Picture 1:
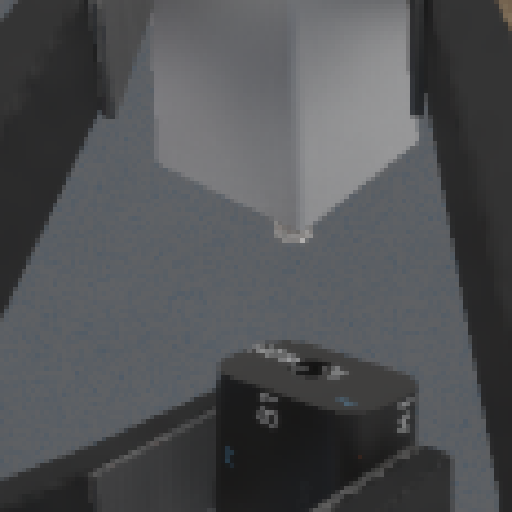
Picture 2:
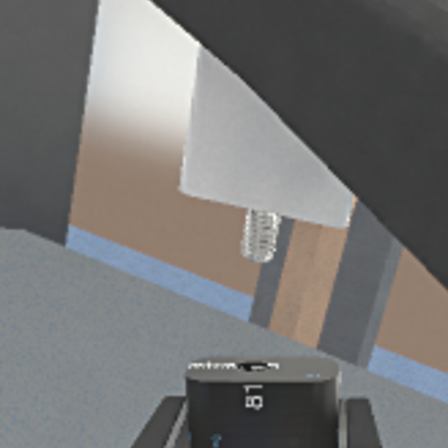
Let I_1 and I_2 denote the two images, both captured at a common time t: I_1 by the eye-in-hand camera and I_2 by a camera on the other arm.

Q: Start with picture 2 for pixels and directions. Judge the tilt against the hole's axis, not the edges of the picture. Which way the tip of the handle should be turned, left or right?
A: It should be turned to the right.
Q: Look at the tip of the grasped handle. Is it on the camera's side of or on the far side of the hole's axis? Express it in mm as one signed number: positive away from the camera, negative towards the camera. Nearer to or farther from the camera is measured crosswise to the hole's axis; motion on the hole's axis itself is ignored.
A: -7.4
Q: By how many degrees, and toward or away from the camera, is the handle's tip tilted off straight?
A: 21 degrees, away from the camera.
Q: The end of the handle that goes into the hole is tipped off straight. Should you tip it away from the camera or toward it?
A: toward
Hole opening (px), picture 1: x=311, y=368
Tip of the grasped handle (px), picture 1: x=293, y=232
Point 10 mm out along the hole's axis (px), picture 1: x=313, y=304
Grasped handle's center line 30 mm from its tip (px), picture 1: x=284, y=54
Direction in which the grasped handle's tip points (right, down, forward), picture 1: [0.01, 0.89, 0.46]
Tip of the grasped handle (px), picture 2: x=256, y=254
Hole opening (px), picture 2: x=252, y=366
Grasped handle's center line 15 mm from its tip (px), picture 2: x=270, y=175
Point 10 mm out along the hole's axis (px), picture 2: x=251, y=316
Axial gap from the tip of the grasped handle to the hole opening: 22.9 mm
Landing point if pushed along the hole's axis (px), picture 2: x=260, y=376
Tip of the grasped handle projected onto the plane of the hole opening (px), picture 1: x=289, y=385
